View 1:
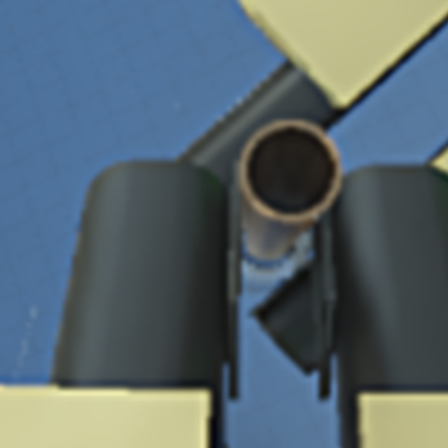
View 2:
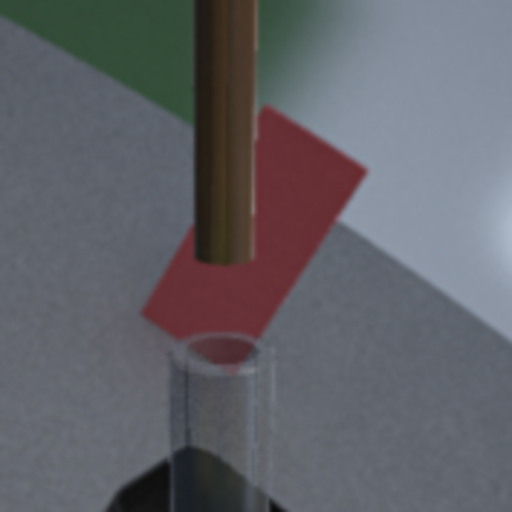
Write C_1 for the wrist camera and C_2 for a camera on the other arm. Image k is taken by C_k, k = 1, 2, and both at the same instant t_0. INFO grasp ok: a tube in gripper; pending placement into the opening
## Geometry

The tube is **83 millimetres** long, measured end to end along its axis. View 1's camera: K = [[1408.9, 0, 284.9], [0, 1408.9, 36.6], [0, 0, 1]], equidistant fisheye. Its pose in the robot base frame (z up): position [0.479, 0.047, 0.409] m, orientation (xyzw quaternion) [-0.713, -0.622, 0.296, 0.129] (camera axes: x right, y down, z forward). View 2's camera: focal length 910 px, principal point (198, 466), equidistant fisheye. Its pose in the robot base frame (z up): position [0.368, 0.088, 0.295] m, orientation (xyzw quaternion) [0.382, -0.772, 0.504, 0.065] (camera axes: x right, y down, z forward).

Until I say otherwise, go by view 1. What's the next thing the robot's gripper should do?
It's lined up and straight, so guide it straight in.
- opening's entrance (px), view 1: (267, 239)
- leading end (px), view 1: (268, 235)
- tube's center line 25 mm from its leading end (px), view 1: (272, 224)
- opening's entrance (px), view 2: (222, 350)
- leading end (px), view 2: (223, 256)
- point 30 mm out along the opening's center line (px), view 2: (224, 48)
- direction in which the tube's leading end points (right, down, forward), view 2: [0.00, 0.87, 0.50]
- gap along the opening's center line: 9.9 mm
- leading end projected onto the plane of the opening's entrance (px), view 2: (222, 350)
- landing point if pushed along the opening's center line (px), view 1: (267, 239)

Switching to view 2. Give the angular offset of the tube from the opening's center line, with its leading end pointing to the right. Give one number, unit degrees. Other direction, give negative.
0
